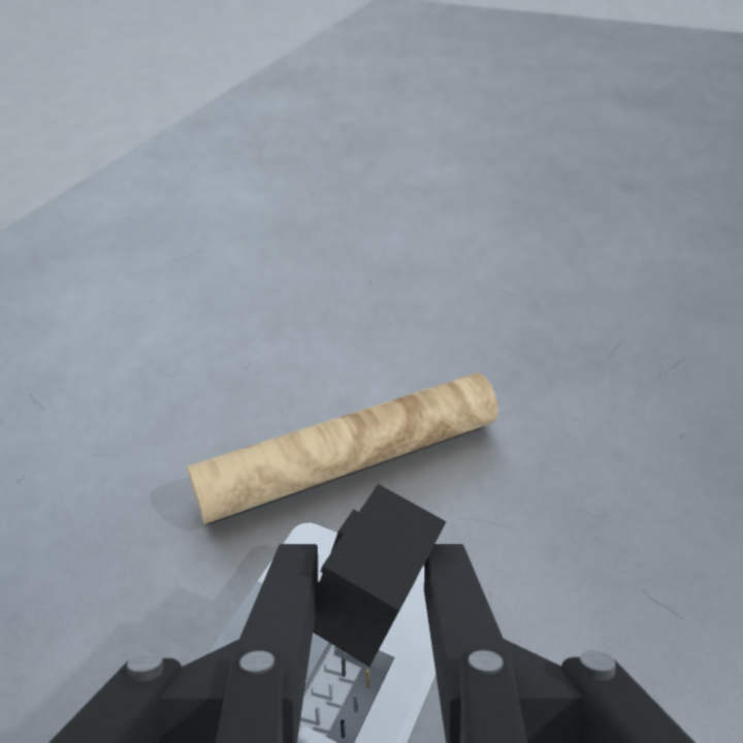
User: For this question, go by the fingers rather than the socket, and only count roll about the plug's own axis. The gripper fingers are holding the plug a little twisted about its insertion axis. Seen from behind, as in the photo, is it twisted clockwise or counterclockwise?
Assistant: Clockwise
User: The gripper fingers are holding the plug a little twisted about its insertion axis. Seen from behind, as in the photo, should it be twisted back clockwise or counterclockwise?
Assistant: Counterclockwise
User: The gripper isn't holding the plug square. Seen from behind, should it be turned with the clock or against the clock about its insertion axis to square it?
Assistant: It should be turned against the clock.
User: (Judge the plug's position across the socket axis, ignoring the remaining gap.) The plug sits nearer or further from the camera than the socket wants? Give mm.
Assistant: Further, 6 mm.
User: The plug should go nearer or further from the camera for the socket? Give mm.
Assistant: Nearer, 6 mm.
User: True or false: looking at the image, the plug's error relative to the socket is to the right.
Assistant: True
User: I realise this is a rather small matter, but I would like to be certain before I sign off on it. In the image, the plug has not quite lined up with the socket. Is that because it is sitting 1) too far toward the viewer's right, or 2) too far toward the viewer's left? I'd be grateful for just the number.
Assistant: 1
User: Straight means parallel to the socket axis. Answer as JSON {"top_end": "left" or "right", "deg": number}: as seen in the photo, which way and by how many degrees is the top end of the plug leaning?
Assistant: {"top_end": "right", "deg": 13.6}
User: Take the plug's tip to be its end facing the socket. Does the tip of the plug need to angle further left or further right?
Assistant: Further right
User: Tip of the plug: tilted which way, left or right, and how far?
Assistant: 13.6° to the left
